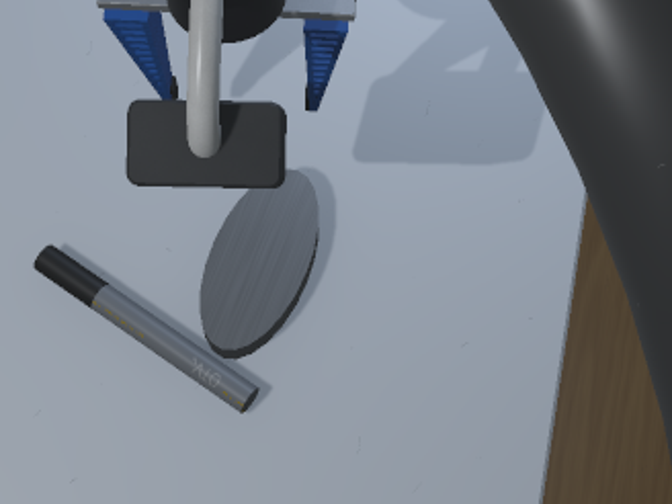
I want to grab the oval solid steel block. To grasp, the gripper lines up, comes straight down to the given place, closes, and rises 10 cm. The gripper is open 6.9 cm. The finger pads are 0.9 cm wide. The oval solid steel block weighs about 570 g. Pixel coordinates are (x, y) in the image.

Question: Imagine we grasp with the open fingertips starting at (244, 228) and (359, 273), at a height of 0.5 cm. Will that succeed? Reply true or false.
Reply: false
